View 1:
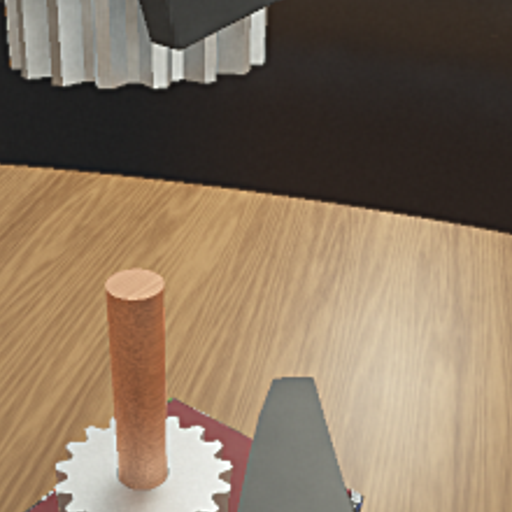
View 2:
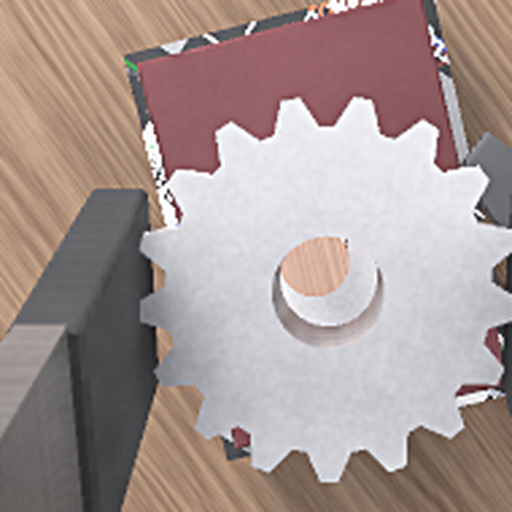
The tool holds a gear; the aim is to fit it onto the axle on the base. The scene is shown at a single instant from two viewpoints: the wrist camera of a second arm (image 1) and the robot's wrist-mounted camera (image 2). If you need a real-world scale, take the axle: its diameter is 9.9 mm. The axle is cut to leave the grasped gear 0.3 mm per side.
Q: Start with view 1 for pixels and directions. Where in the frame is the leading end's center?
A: (137, 53)
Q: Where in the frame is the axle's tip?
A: (134, 283)
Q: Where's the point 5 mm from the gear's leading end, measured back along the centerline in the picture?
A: (136, 20)
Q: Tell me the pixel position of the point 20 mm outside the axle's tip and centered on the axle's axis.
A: (130, 174)
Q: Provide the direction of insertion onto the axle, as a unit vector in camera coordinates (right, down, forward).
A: [0.01, 0.79, 0.61]
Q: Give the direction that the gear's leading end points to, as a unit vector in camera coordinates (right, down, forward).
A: [0.01, 0.79, 0.61]
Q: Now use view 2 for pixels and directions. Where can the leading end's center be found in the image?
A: (328, 278)
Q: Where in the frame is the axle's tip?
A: (314, 261)
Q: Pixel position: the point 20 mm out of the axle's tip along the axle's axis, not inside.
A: (312, 271)
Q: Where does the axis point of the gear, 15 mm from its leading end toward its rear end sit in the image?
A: (328, 288)
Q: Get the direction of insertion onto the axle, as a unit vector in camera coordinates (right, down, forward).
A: [0.03, -0.14, 0.99]
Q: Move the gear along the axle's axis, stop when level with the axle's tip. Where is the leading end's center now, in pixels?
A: (328, 257)
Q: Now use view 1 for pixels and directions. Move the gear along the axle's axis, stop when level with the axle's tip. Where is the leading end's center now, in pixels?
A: (144, 287)
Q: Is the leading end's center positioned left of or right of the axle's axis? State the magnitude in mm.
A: right, 1.7 mm
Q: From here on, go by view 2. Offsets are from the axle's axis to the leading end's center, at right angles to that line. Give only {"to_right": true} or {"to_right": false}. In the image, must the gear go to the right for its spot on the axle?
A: {"to_right": false}
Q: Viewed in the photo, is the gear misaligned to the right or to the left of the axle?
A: Right
